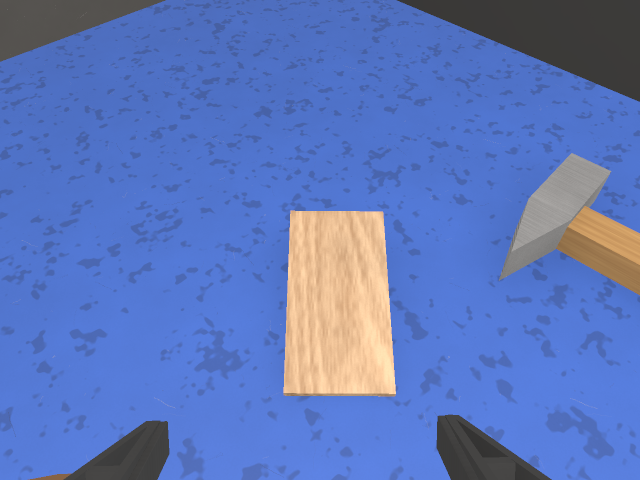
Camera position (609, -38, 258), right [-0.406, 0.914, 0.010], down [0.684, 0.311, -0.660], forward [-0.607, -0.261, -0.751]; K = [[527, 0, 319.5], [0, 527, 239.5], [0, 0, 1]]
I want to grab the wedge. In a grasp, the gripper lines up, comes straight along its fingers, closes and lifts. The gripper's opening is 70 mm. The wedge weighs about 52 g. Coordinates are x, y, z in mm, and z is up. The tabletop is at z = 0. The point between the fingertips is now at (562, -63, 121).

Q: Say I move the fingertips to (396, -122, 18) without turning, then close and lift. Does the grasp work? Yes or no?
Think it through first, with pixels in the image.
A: Open fingertips: (276, 220) and (388, 219)
Their height above the table: 18 mm
Way in: clear.
The fingers overlap it by 12 mm from their tips.
Width at the pads: 57 mm
Once gripped, the pads press on it head-on.
Weight: about 52 g
Center of mass: (337, 278)
The pads can hold that.
Answer: Yes
